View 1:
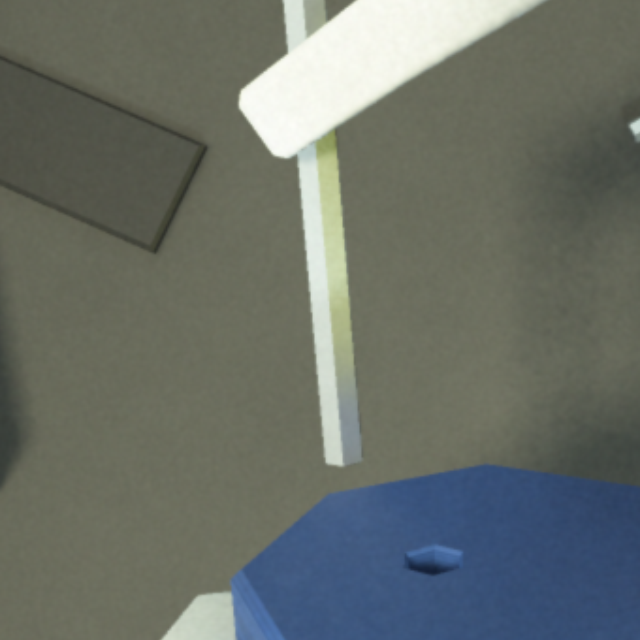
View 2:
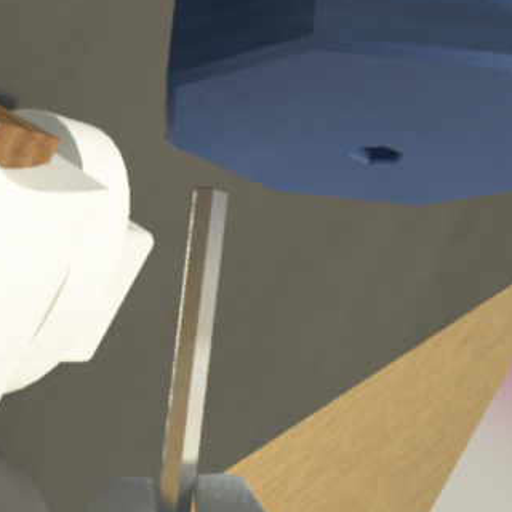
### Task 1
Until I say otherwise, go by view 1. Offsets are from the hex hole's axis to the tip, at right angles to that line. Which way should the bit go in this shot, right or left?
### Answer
It should go right.
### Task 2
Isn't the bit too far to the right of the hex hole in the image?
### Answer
No
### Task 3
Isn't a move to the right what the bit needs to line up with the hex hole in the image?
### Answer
Yes
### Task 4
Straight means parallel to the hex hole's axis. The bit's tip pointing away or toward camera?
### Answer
toward
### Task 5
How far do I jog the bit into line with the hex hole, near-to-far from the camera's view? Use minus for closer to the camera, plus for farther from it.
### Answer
-17.4 mm
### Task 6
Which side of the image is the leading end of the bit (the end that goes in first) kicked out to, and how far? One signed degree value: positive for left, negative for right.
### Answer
-1.6°
